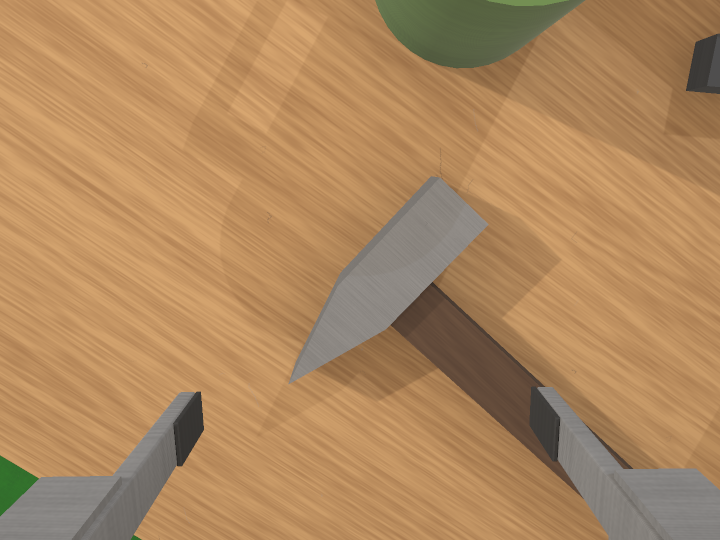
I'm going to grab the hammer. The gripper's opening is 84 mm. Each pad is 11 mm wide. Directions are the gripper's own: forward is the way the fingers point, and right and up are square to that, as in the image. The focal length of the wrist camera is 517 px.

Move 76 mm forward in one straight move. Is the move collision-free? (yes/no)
yes

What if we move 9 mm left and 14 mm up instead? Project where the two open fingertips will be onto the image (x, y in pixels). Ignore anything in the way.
[162, 360] and [495, 355]
